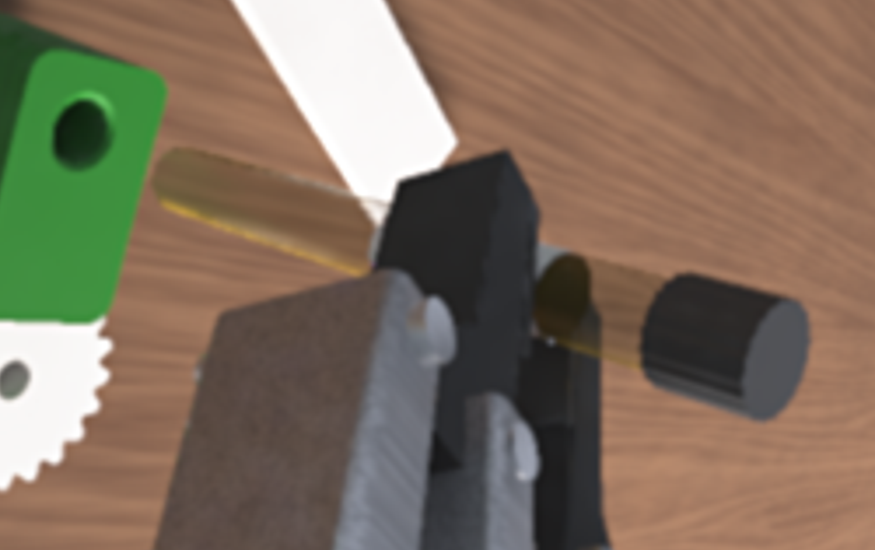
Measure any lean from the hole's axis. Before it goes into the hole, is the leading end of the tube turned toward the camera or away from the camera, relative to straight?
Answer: away
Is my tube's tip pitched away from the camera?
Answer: Yes.
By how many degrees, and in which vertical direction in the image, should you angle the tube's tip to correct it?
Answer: 4° up
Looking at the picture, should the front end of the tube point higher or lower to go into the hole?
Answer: higher
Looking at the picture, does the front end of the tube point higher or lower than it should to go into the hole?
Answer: lower
